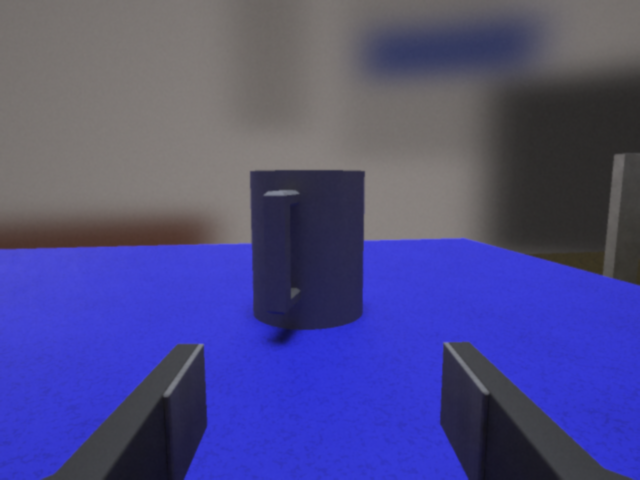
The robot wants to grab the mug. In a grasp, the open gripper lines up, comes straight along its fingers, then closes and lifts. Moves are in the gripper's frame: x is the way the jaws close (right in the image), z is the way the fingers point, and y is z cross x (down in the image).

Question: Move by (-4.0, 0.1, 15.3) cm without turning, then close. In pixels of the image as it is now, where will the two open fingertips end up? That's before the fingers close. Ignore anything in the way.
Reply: (203, 264) and (299, 264)

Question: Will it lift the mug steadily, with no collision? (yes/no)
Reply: yes

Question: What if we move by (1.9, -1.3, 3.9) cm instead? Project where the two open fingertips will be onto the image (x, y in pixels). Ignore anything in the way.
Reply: (290, 290) and (463, 289)

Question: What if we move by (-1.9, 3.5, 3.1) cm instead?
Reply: (177, 438) and (352, 437)
